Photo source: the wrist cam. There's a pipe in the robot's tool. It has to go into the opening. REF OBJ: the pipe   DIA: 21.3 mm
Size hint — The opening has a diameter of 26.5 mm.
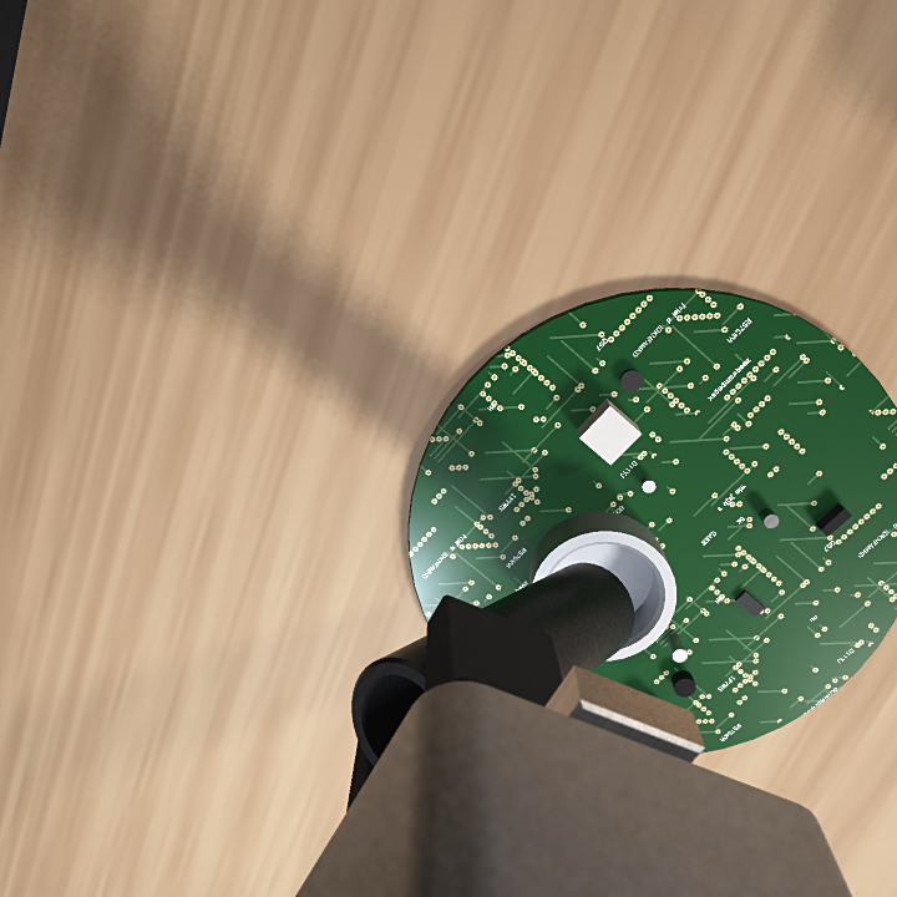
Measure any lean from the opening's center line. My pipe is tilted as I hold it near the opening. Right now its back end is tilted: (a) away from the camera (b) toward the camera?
b
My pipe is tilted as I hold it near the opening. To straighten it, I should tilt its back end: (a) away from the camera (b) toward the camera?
a
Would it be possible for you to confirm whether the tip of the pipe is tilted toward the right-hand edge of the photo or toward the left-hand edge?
It is tilted toward the right-hand edge.
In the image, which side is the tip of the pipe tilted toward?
Right
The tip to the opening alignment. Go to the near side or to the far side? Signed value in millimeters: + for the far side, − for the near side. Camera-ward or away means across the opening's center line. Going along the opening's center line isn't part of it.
3.5
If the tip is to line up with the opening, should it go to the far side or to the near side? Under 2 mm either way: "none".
Far side
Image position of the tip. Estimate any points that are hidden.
(589,610)
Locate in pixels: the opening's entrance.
(603,597)
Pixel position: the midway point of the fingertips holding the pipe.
(451,692)
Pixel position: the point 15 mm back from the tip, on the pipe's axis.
(558,629)
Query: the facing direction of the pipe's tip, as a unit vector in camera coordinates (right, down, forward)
[0.56, -0.11, 0.82]
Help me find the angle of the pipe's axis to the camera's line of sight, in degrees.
30.0 degrees
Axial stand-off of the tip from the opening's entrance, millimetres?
10.7 mm
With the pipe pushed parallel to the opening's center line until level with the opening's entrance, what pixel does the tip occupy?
(584,587)
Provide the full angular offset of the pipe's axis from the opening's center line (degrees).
32.2 degrees
